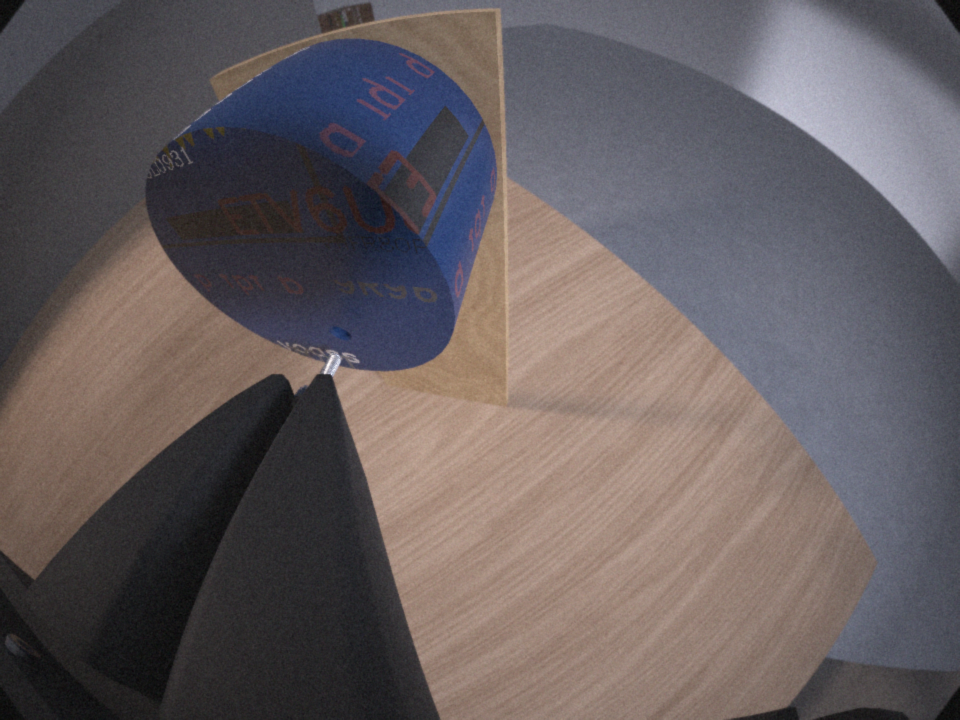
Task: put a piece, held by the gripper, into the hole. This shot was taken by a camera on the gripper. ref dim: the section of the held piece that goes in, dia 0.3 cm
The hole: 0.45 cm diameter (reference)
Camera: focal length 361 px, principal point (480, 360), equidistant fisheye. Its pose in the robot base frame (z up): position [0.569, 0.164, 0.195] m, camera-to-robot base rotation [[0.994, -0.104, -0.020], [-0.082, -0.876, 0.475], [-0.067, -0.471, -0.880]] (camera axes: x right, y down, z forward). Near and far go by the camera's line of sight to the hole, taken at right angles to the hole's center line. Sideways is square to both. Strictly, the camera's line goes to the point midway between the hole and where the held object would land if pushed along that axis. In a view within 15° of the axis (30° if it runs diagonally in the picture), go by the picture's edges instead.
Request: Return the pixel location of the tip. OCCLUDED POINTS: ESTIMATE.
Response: (334, 358)
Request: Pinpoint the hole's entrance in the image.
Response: (340, 333)
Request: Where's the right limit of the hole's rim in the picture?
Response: (349, 337)
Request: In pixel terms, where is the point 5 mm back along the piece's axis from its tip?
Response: (327, 372)
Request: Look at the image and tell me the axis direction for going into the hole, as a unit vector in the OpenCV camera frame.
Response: [0.21, -0.87, 0.45]
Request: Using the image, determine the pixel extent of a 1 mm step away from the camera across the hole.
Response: 1.8
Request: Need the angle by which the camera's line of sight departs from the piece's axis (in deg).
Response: 40°
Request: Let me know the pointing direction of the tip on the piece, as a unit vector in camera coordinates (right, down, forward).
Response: [-0.01, -0.57, 0.82]
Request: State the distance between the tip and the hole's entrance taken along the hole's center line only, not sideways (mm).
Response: 5.3 mm
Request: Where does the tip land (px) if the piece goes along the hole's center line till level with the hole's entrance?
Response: (343, 338)
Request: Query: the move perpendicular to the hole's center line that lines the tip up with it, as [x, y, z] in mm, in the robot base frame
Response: [0.0, 0.0, 2.0]
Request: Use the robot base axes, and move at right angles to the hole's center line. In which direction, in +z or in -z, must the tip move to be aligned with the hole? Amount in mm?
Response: +z, 2.0 mm
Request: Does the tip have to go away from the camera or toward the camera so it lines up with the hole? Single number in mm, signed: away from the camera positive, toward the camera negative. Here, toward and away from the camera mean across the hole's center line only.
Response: -1.7
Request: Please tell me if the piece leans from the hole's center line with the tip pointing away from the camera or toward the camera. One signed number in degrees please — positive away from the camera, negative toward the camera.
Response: 30
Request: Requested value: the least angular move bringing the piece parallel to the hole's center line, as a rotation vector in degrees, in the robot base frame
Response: [26, -8, -13]
